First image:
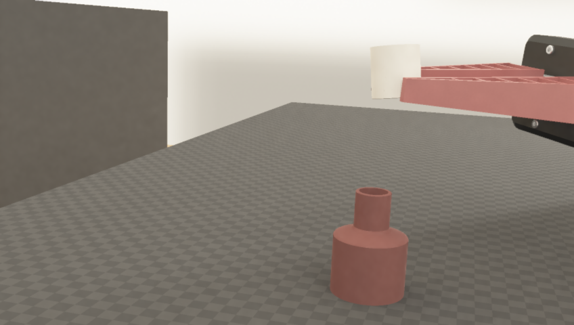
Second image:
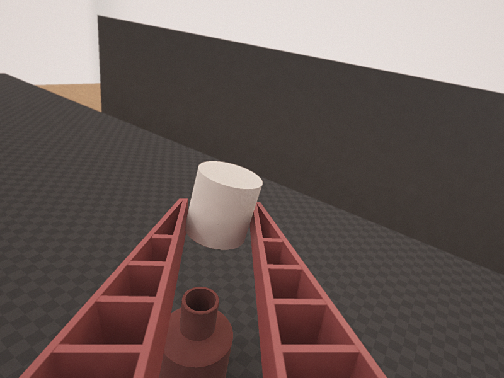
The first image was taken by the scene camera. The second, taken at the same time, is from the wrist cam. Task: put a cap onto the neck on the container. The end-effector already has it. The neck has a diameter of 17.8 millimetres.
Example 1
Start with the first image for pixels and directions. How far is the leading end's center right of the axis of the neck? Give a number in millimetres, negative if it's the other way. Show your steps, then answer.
Leading end at (396, 97), neck at (373, 191)
Gap along the axis ≈ 46.0 mm
Pushed straight on, it lands at (389, 189)
Its miss has a component of 15.6 px right
Scale that way ≈ 2.02 px/mm
Offset = 15.6 / 2.02 = 7.7 mm
Answer: +7.7

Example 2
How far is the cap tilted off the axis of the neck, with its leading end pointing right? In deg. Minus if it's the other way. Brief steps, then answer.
Leading end at (396, 97)
20 mm back along its center line: (395, 56)
If it were straight, that would be at (399, 56)
The difference has a component of 4.4 px left
At about 2.09 px/mm, that's 4.4 / 2.09 = 2.1 mm
Its tail end leans asin(2.1 / 20) = 6° that way, so its leading end points right
Answer: +6

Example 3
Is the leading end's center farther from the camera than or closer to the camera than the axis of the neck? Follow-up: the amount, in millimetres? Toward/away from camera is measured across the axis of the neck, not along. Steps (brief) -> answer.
The first image: leading end at (396, 97), neck at (373, 191)
The second image: leading end at (215, 232), neck at (200, 299)
Let g be the gap along the axis, d the offset away from the first image's camera, and s the offset to the right in the first image
s ≈ 7.7 mm
In the first image it looks 46.4 mm out along the axis: 0.97 g + 0.24 d = 46.4
In the second image it looks 2.4 mm across the axis (right is positive): 0.87 d - 0.5 s = 2.4
Solving: g = 46.1 mm, d = 7.2 mm
Answer: farther, 7.2 mm

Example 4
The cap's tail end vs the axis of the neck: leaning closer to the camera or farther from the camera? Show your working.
If it were straight, the cap would be seen about 85° from end-on
It's seen about 89° from end-on
Its tail end leans 89 - 85 = 4° farther from the camera, so its leading end points closer to the camera
Answer: farther
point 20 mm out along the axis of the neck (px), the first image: (376, 151)
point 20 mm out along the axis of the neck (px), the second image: (204, 266)
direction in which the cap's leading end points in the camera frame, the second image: [-0.27, 0.89, 0.36]
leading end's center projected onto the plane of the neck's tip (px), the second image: (204, 316)

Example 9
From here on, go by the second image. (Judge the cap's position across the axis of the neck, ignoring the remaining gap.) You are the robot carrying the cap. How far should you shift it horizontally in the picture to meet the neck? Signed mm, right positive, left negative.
-2.5 mm

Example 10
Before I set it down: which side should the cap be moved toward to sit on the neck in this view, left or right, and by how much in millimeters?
Left, 2.5 millimeters
